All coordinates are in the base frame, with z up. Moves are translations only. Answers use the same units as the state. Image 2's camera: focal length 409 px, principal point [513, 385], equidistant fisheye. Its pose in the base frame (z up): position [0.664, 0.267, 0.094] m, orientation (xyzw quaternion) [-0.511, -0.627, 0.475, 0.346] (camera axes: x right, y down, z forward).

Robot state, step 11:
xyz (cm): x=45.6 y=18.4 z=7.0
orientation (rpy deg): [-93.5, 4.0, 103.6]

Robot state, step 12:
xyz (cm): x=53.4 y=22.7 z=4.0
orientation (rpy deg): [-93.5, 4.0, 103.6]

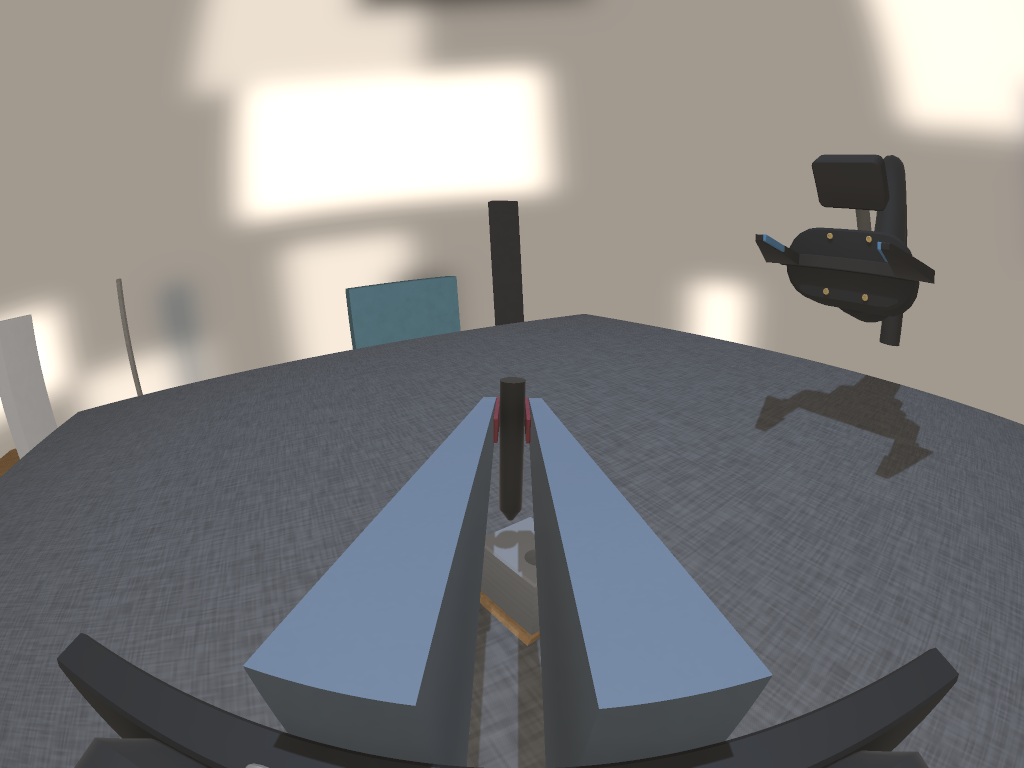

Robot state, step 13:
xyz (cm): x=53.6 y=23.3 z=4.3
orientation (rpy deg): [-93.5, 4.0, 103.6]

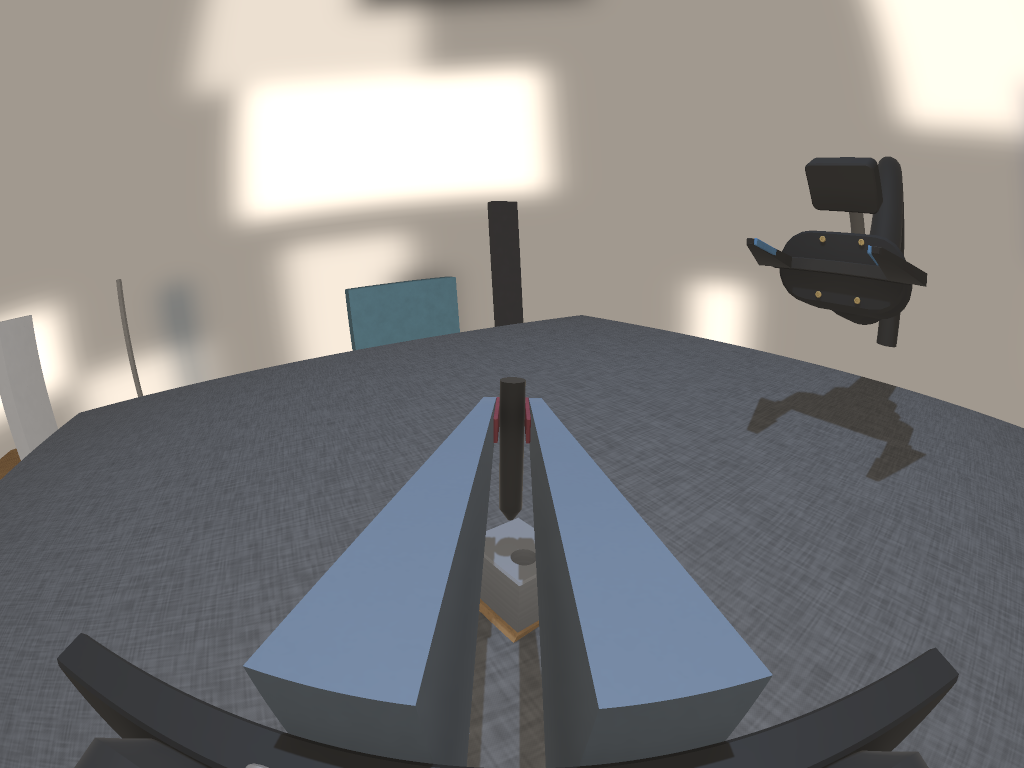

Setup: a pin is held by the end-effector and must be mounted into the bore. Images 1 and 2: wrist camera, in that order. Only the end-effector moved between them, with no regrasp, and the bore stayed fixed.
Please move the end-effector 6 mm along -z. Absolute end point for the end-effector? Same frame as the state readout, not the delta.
x=53.6 y=23.3 z=3.7

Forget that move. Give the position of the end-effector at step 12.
x=53.4 y=22.7 z=4.0

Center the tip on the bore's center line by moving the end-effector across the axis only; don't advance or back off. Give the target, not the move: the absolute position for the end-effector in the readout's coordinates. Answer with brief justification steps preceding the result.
Now at x=53.6 y=23.3 z=4.3
Move by x=0.8 y=0.7 z=0.0
x: 53.6 + 0.8 = 54.4
y: 23.3 + 0.7 = 24.0
z: 4.3 + 0.0 = 4.3
Answer: x=54.4 y=24.0 z=4.3

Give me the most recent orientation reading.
[-93.5, 4.0, 103.6]
